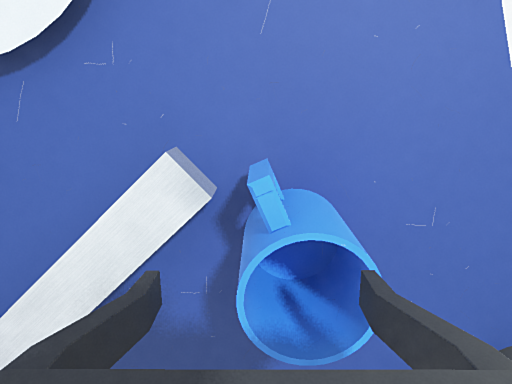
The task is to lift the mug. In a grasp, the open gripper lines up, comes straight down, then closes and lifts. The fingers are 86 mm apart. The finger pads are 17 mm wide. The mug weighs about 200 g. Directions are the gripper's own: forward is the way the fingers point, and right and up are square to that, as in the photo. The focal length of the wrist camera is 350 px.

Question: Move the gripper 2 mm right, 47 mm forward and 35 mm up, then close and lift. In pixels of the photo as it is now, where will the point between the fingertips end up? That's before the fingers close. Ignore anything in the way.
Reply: (263, 184)

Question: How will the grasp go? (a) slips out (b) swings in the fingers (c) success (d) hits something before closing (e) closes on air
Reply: c

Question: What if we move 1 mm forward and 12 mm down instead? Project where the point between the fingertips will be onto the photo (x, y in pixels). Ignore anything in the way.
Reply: (260, 310)
